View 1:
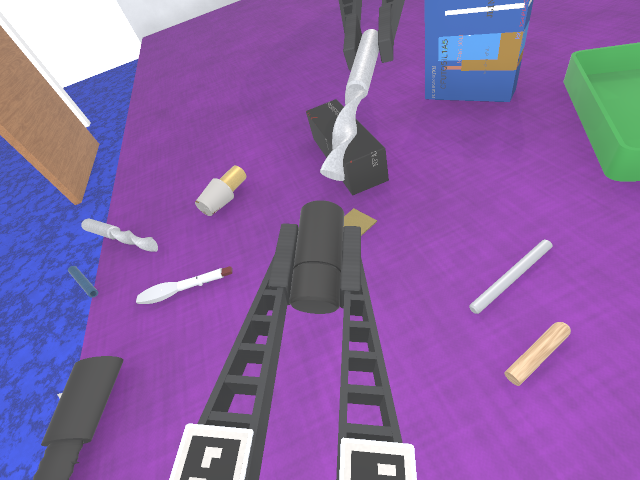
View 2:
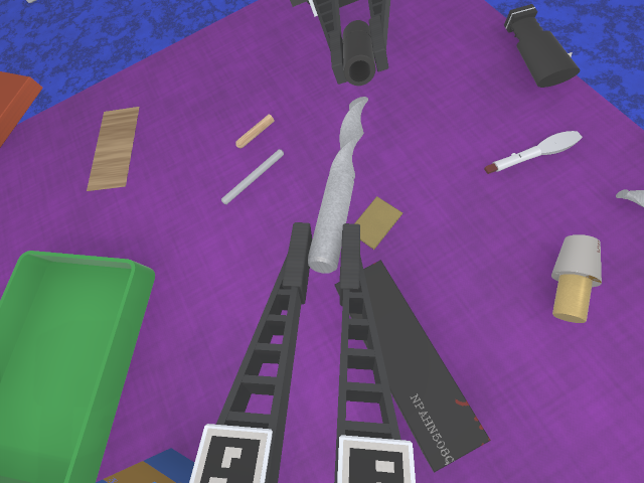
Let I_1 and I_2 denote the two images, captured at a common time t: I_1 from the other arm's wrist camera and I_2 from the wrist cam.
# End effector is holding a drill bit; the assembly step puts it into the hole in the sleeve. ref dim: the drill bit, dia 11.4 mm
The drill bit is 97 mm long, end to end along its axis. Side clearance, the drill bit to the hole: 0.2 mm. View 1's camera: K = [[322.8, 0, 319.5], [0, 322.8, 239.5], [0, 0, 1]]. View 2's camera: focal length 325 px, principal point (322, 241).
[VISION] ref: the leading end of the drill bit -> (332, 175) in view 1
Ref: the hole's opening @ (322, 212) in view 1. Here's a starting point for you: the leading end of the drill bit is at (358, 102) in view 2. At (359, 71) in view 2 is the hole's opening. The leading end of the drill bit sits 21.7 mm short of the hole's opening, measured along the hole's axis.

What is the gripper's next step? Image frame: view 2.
Tilt the drill bit's back end 10.3° to the right, pivoting on its leading end. Shift the drill bit 1.9 mm to the right and 3.7 mm toward the viewer. Then slide it straight in.
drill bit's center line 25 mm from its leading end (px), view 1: (344, 133)
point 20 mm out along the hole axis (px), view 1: (325, 173)
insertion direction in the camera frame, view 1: [-0.08, 0.87, -0.48]
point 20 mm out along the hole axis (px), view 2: (361, 93)
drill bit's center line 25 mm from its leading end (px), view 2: (351, 135)
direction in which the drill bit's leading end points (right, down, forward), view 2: [0.20, -0.84, 0.51]
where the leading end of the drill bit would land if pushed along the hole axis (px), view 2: (356, 78)
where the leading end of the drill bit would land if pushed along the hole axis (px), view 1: (329, 217)
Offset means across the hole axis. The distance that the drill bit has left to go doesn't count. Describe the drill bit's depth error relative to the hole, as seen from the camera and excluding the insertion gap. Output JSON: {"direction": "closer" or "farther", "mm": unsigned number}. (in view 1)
{"direction": "farther", "mm": 3.1}
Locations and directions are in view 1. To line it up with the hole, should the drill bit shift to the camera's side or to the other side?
the camera's side
